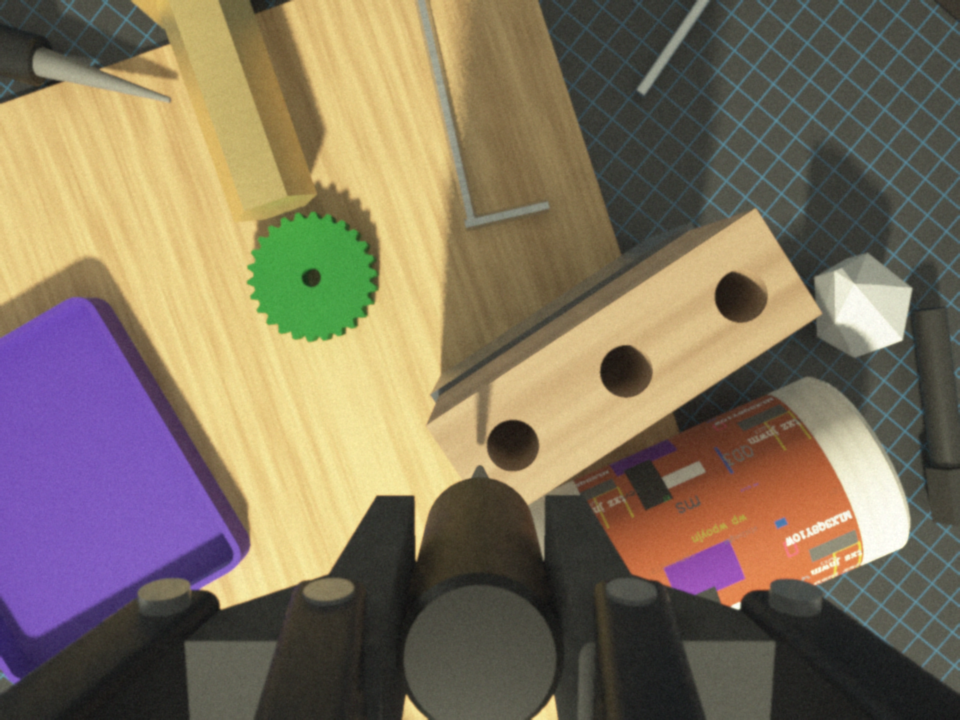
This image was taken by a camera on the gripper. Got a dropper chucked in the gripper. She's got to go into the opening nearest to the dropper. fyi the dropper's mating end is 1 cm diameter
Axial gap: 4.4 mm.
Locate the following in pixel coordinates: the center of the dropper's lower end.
(480, 469)
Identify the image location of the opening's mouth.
(512, 445)
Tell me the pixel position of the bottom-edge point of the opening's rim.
(512, 471)
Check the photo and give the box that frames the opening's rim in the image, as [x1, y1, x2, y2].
[486, 419, 539, 471]
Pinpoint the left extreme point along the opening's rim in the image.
(486, 445)
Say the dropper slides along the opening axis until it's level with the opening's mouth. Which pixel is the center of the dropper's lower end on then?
(479, 465)
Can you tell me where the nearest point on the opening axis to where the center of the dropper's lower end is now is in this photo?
(513, 449)
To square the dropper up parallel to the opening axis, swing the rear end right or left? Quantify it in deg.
0°
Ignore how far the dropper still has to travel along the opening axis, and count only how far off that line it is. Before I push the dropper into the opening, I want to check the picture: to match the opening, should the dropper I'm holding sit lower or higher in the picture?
higher
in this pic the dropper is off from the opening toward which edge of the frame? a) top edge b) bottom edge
b
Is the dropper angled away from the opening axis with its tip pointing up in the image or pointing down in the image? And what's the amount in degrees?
0°
